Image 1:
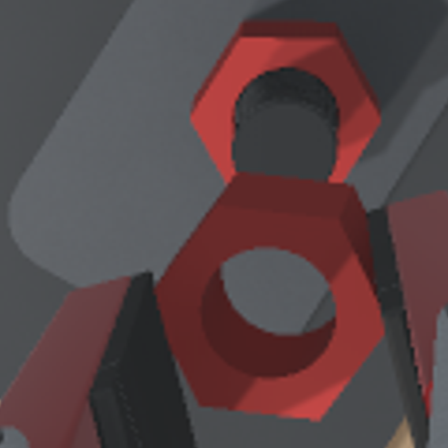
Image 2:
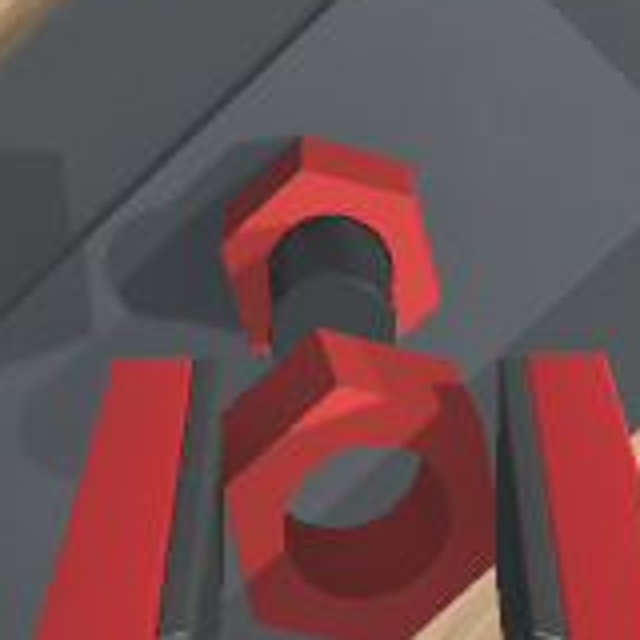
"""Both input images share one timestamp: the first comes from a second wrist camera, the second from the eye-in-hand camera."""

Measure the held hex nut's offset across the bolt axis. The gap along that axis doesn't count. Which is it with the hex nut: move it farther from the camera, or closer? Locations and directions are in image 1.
Move it closer to the camera, 3.7 mm.
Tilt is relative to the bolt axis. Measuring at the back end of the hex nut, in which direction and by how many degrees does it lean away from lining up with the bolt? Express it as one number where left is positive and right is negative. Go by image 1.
+9°
